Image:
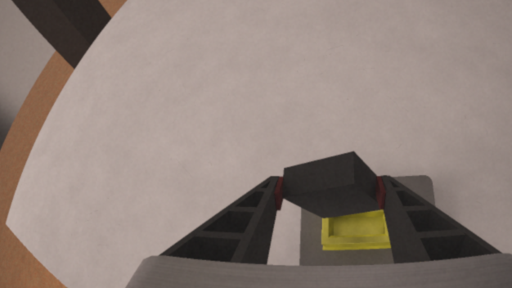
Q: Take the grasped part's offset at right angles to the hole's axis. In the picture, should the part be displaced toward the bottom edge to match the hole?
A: Yes
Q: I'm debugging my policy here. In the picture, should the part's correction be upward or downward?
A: Downward
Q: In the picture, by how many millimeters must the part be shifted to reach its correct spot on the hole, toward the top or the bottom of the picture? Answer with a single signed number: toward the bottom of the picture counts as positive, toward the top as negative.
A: +1.6 mm
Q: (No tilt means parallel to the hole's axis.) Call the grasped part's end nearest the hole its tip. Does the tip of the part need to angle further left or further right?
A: Further left
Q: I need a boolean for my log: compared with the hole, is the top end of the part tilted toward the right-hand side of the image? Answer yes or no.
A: no
